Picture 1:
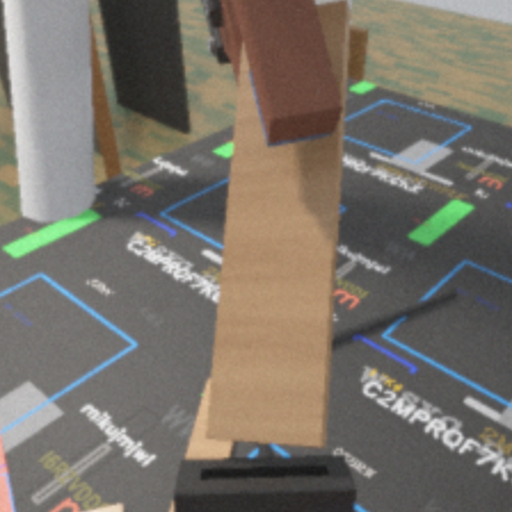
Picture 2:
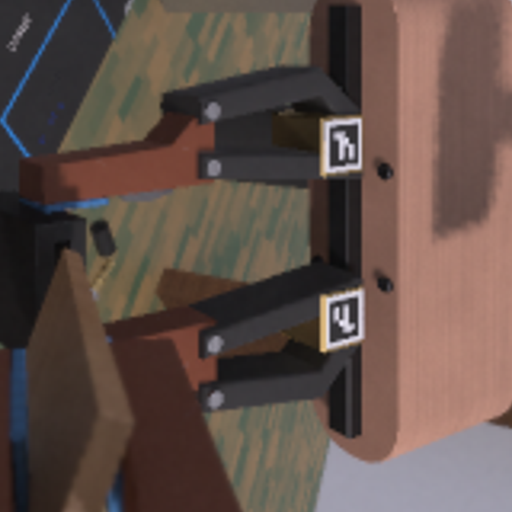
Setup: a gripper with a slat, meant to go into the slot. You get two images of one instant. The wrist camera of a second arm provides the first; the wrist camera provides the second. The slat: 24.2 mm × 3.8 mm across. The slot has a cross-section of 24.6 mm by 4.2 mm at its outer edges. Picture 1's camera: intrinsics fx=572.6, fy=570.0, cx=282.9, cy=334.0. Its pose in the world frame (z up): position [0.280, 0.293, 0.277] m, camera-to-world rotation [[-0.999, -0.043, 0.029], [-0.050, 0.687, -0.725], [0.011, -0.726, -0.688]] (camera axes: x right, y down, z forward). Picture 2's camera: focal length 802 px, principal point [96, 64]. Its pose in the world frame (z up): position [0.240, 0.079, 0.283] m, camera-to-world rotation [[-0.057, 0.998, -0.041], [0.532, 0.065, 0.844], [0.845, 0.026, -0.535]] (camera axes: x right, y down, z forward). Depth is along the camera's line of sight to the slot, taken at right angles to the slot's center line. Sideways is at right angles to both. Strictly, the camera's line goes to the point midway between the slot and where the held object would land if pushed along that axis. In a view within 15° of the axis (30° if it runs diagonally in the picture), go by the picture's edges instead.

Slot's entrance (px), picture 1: [264, 472]
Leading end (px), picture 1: [264, 443]
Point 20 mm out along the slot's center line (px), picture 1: [263, 375]
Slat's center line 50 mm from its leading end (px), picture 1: [282, 207]
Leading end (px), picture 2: [52, 303]
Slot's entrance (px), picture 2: [63, 295]
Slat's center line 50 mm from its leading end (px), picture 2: [59, 378]
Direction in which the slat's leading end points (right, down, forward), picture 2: [-0.08, 0.06, 1.00]
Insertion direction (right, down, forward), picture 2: [-0.51, -0.03, 0.86]
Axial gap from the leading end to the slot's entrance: 4 mm
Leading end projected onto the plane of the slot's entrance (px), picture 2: [44, 298]
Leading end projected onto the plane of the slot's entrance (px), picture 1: [264, 460]
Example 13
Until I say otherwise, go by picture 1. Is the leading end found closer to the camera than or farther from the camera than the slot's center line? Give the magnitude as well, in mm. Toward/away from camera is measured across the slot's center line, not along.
Farther, 5 mm
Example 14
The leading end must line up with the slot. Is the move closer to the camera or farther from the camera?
Closer
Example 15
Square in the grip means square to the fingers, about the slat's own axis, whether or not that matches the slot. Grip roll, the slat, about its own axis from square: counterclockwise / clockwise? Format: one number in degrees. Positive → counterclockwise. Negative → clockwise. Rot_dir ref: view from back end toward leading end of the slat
-23
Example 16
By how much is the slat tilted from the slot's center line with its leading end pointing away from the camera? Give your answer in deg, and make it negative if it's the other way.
-26
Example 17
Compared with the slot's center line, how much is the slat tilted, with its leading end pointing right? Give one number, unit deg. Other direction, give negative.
-5
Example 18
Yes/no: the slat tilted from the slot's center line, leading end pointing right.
No
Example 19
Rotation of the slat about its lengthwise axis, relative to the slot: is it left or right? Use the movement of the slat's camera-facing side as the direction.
Left
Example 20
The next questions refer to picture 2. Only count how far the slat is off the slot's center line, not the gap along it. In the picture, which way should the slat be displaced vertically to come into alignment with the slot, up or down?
Up
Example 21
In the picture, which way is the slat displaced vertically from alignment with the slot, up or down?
Down
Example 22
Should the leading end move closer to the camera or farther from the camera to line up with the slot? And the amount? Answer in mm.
Farther, 4 mm
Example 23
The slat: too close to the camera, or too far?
Too close
